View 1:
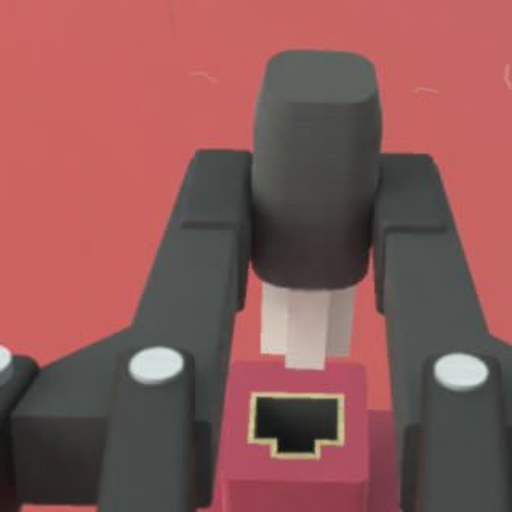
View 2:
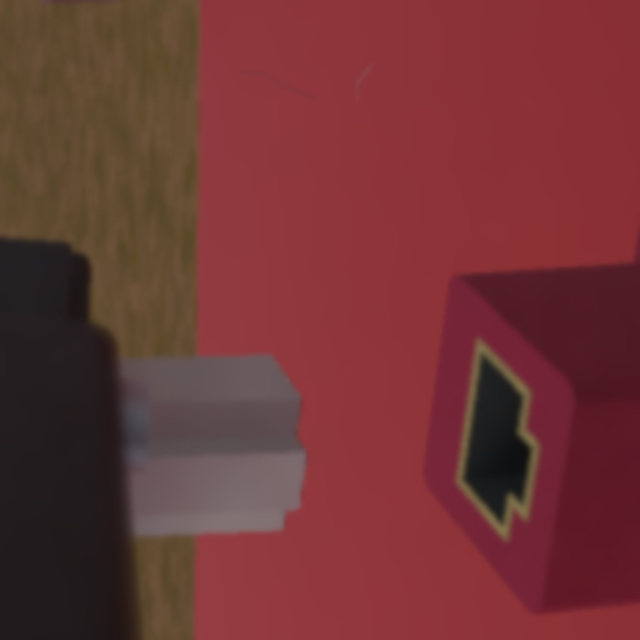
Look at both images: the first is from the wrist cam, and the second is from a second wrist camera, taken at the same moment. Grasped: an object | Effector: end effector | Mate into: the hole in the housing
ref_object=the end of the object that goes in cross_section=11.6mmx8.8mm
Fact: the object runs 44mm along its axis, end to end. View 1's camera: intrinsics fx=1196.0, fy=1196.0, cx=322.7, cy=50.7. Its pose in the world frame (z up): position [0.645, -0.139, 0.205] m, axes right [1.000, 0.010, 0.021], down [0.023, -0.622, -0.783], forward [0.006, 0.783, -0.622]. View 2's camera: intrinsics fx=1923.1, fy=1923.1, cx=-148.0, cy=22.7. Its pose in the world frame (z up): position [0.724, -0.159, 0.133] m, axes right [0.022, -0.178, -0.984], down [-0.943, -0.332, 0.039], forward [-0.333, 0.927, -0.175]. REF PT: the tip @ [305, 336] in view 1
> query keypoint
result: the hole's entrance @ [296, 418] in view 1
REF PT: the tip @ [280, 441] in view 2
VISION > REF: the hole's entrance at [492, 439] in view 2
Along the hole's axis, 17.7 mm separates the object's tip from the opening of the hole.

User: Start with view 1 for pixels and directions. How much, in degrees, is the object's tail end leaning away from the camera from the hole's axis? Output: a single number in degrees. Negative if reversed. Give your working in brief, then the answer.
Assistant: If it were straight, the object would be seen about 38° from end-on
It's seen about 40° from end-on
Its tail end leans 40 - 38 = 2° farther from the camera, so its tip points closer to the camera
=> +2

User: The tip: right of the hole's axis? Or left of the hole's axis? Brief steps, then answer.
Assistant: Tip at [305, 336], hole at [296, 418]
Gap along the axis ≈ 17.7 mm
Pushed straight in, it lands at [303, 415]
Its miss has a component of 7.1 px right
Scale that way ≈ 7.01 px/mm
Offset = 7.1 / 7.01 = 1.0 mm
=> Right

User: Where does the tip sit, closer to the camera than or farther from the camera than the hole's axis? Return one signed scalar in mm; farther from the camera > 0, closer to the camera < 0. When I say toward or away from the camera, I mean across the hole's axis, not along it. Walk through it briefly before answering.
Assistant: View 1: tip at [305, 336], hole at [296, 418]
View 2: tip at [280, 441], hole at [492, 439]
Let g be the gap along the axis, d the offset away from view 1's camera, and s the offset to the right in view 1
s ≈ 1.0 mm
In view 1 it looks 10.4 mm out along the axis: 0.57 g + 0.82 d = 10.4
In view 2 it looks 15.7 mm out along the axis: 0.89 g + 0.38 d - 0.25 s = 15.7
Solving: g = 17.8 mm, d = 0.3 mm
=> +0.3

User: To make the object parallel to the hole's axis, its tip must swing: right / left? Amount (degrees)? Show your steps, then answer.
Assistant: Tip at [305, 336]
30 mm back along its center line: [315, 168]
If it were straight, that would be at [308, 175]
The difference has a component of 6.9 px right
At about 8.45 px/mm, that's 6.9 / 8.45 = 0.8 mm
Its tail end leans asin(0.8 / 30) = 2° that way, so its tip points left
=> 2° right

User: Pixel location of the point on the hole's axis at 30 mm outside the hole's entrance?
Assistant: [298, 278]

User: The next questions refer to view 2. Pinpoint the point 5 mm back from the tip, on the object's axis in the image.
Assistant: [218, 443]

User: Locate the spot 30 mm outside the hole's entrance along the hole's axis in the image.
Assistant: [130, 469]

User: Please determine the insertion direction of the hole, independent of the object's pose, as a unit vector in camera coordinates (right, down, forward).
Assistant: [0.98, -0.04, 0.17]

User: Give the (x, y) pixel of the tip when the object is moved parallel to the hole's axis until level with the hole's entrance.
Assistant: [491, 424]
